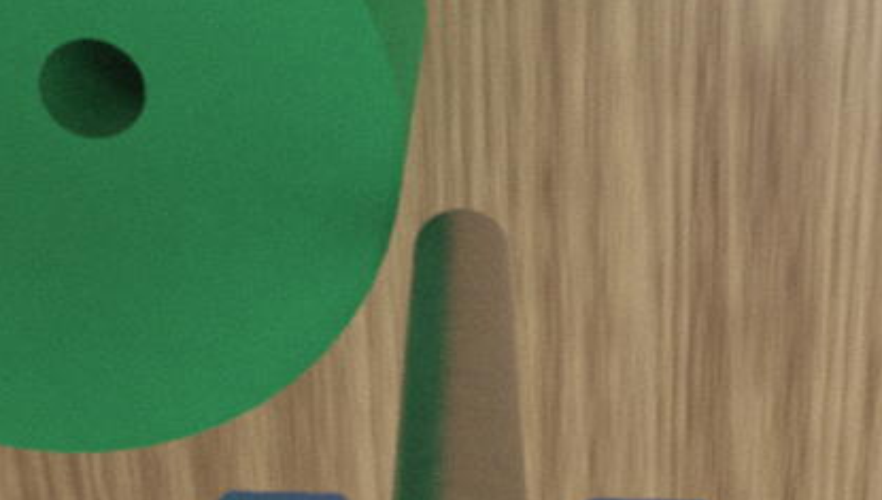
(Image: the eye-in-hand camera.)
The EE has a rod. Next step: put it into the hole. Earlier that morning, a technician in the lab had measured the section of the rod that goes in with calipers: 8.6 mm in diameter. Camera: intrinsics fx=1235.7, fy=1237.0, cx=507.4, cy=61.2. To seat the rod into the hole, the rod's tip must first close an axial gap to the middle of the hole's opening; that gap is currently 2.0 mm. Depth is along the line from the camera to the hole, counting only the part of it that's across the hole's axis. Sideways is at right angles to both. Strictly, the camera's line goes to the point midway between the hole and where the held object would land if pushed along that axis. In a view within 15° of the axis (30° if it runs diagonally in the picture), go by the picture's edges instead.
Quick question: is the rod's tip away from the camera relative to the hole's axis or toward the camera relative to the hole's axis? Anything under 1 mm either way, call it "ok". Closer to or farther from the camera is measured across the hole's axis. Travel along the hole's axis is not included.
away
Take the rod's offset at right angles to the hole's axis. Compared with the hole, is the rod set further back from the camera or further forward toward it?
Further back
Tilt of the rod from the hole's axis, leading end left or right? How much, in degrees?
0.5° left
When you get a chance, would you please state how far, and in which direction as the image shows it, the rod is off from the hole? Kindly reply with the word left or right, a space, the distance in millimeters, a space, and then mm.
right 35 mm
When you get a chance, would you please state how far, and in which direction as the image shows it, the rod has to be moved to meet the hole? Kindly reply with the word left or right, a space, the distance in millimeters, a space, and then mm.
left 35 mm
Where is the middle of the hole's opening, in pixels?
[92, 89]
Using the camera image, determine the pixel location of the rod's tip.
[461, 252]
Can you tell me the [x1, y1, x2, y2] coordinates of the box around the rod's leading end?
[413, 208, 508, 294]
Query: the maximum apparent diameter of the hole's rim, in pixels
110
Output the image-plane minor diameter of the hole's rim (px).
97
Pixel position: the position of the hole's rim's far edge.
[77, 135]
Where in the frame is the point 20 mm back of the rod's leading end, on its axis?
[460, 373]
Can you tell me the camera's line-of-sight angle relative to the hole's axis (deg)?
26.2
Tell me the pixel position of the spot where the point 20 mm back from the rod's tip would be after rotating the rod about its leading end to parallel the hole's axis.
[456, 376]
